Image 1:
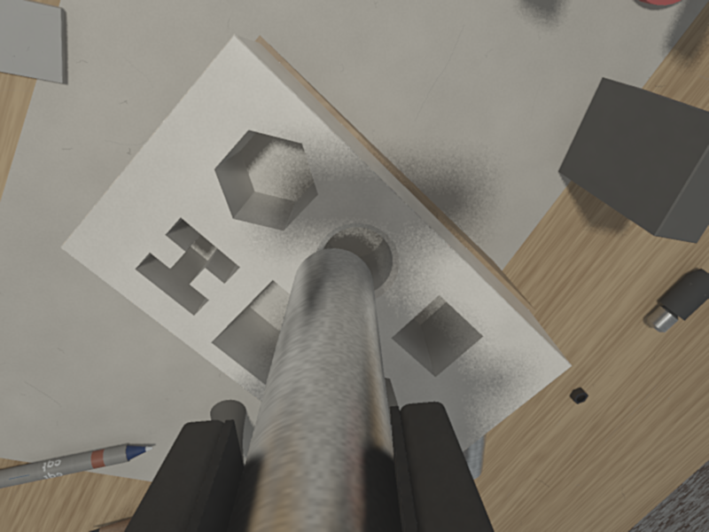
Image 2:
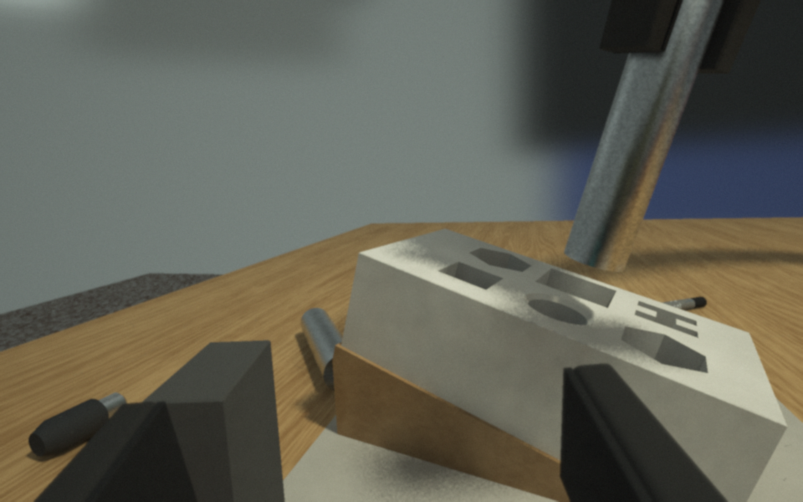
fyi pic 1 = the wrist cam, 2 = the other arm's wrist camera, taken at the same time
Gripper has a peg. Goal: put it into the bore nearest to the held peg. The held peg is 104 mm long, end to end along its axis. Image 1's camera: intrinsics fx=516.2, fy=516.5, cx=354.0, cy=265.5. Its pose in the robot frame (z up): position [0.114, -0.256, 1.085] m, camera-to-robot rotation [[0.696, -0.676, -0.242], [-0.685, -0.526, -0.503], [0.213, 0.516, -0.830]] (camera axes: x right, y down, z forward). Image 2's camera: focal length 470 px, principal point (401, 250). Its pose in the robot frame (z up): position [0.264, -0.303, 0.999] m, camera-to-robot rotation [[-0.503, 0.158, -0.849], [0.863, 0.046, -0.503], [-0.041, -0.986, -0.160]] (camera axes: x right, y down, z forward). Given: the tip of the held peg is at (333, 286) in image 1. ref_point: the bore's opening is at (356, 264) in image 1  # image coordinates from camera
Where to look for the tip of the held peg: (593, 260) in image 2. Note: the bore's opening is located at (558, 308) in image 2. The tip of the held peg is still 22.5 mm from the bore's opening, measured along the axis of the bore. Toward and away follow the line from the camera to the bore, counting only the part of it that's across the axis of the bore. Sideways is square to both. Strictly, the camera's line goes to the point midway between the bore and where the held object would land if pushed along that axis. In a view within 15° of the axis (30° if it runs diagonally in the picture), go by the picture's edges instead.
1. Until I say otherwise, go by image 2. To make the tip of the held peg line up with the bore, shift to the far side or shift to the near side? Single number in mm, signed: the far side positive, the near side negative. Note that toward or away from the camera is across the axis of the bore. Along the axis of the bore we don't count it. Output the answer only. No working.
-3
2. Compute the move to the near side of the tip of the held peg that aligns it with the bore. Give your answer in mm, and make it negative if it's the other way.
3
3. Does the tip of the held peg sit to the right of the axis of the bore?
yes
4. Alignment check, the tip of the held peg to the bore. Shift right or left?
left
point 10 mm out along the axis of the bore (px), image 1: (357, 275)
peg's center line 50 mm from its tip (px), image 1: (326, 382)
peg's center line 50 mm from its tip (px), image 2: (638, 132)
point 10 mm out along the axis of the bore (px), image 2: (566, 285)
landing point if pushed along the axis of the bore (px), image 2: (575, 311)
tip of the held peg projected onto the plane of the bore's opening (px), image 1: (335, 260)
